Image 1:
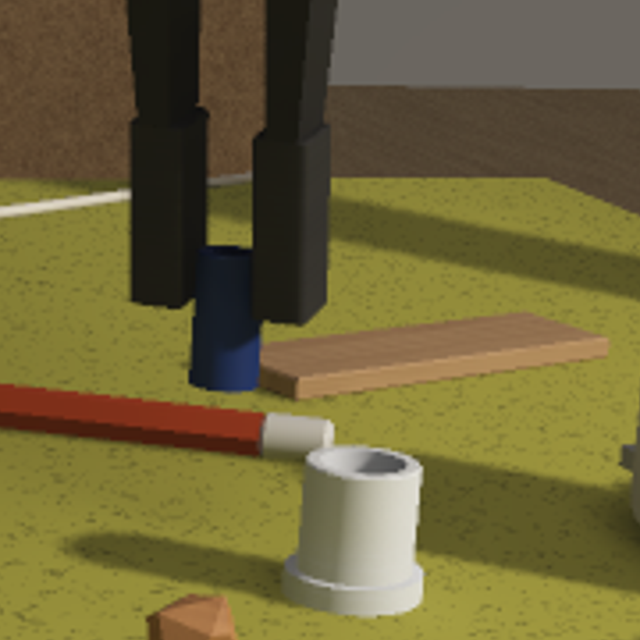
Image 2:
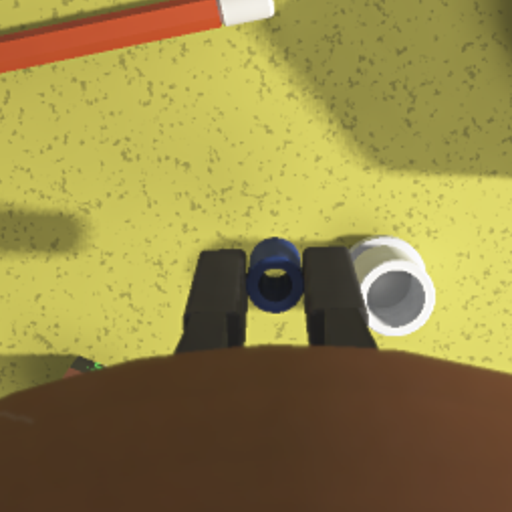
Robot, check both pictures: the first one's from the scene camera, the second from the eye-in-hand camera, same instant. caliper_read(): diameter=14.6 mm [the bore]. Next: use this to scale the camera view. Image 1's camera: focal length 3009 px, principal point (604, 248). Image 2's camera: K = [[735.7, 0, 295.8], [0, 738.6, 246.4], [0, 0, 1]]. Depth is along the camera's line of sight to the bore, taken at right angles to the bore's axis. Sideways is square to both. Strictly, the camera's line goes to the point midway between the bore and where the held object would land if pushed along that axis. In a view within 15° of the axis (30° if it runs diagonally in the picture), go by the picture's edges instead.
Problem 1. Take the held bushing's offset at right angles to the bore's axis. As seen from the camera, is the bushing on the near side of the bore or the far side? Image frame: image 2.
near
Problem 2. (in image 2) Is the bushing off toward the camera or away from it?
toward
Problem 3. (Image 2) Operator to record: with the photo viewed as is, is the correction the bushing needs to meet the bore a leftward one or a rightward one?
Rightward
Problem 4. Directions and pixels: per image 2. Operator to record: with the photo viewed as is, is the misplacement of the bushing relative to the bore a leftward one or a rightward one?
Leftward
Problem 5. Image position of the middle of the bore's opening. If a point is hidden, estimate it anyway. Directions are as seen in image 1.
(363, 461)
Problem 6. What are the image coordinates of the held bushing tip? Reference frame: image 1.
(223, 384)
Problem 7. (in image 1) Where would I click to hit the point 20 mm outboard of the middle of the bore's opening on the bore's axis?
(374, 344)
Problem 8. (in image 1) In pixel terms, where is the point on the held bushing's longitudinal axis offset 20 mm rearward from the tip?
(231, 269)
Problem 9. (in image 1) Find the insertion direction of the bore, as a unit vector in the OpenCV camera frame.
[-0.10, 0.98, 0.19]
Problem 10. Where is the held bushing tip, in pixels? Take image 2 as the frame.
(274, 262)
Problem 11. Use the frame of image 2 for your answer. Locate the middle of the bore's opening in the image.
(396, 298)
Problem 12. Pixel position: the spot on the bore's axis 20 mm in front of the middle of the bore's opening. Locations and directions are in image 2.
(412, 323)
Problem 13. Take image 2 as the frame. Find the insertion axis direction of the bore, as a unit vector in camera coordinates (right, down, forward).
[-0.05, -0.20, 0.98]
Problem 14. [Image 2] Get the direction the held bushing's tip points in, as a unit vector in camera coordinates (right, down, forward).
[-0.03, -0.18, 0.98]
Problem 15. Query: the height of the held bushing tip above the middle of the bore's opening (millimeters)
6.2 mm
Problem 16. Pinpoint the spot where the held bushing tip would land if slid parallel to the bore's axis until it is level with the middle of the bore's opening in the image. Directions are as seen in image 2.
(274, 256)
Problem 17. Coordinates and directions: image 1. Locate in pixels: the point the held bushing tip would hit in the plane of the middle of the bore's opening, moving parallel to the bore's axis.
(220, 419)
